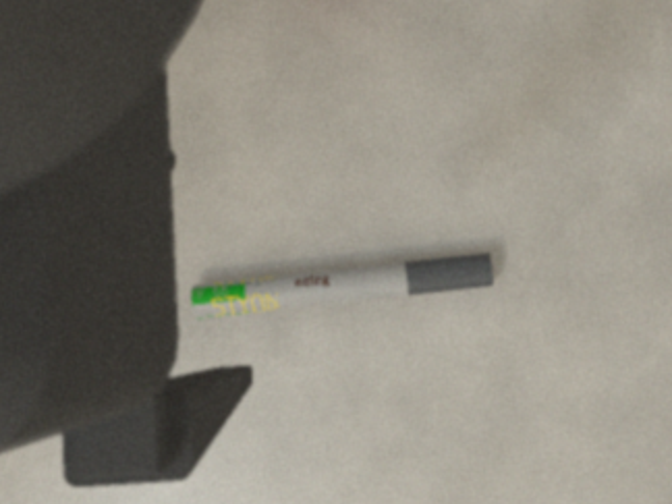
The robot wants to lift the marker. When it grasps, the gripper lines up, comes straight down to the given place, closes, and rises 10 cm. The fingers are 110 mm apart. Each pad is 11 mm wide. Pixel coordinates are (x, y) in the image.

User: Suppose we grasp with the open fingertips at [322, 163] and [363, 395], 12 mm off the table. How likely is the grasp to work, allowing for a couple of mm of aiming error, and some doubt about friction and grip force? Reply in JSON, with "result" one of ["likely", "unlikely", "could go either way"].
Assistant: {"result": "could go either way"}
